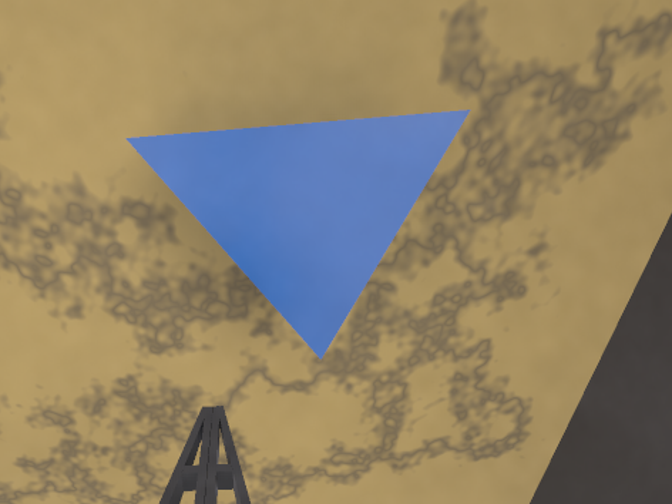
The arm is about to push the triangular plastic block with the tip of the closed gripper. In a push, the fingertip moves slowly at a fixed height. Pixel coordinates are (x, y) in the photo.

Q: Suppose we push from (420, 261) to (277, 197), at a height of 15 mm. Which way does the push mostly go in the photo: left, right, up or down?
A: left

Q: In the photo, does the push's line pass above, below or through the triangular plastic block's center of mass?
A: Through it

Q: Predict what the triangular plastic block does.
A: It slides along with almost no turn.
